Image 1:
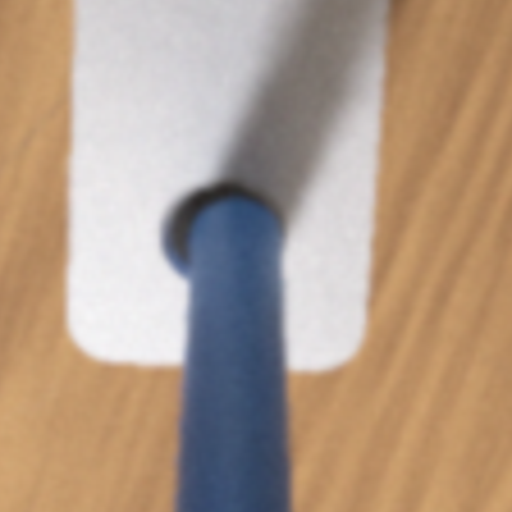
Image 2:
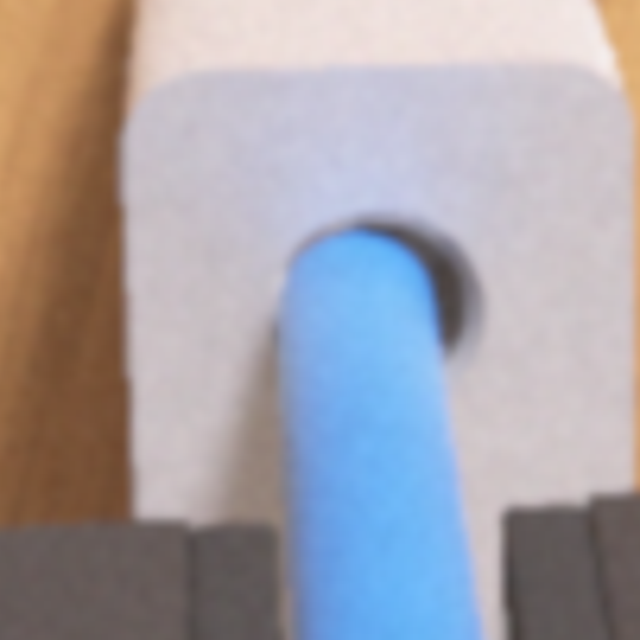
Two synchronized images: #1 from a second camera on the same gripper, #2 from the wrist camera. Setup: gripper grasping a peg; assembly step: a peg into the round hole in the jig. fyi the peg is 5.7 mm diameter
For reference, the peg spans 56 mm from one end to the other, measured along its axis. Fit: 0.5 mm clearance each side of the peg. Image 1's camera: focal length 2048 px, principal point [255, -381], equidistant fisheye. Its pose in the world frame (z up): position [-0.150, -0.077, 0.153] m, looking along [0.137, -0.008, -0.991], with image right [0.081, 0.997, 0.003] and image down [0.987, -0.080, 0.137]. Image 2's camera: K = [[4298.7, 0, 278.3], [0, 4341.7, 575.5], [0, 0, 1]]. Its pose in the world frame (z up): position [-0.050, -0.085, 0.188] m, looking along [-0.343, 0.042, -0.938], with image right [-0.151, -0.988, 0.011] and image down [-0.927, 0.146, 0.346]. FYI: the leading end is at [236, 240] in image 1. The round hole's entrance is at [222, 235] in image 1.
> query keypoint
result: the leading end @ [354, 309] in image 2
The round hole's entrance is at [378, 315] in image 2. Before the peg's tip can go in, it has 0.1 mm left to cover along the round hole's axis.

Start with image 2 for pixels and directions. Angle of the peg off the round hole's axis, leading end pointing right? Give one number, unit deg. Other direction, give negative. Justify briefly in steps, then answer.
Leading end at [354, 309]
30 mm back along its center line: [381, 598]
If it were straight, that would be at [381, 598]
The difference has a component of 0.0 px left
At about 33.13 px/mm, that's 0.0 / 33.13 = 0.0 mm
Its rear end leans asin(0.0 / 30) = 0° that way
So: 0

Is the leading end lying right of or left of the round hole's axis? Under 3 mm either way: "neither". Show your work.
Leading end at [354, 309], round hole at [378, 315]
Gap along the axis ≈ 0.1 mm
Pushed straight in, it lands at [354, 308]
Its miss has a component of 23.0 px left
Scale that way ≈ 27.2 px/mm
Offset = 23.0 / 27.2 = 0.8 mm
So: neither
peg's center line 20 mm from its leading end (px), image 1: [234, 399]
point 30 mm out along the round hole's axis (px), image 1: [216, 492]
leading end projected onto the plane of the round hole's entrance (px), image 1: [236, 239]
